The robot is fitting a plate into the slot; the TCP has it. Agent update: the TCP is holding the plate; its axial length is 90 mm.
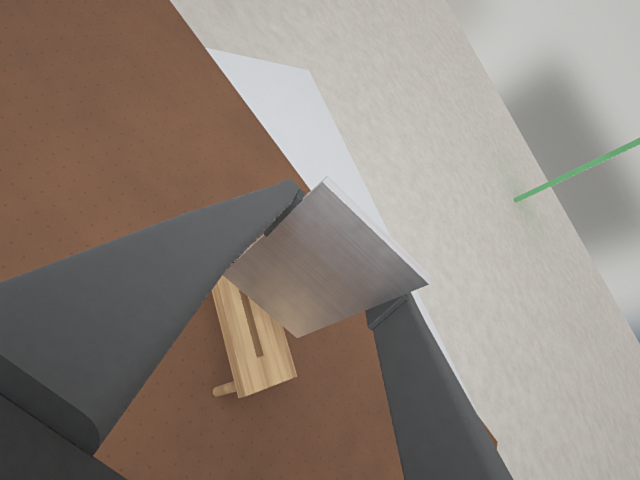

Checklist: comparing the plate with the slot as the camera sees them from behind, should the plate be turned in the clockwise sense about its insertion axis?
Yes
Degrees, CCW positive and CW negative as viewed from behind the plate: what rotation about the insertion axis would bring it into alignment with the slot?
-38.0°
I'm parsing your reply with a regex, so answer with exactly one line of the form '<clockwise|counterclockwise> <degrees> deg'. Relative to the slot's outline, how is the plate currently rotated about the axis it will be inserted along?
counterclockwise 38.0 deg
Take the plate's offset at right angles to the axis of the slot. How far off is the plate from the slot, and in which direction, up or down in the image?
2 mm down
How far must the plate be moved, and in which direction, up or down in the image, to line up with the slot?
2 mm up
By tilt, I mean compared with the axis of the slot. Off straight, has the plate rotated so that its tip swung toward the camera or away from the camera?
Away from the camera
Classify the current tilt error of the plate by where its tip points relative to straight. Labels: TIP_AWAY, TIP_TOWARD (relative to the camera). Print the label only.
TIP_AWAY
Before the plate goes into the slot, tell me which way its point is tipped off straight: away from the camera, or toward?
Away
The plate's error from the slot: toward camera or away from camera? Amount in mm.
Away from camera, 1 mm.
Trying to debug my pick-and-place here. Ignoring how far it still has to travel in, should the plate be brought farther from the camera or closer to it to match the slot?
Closer
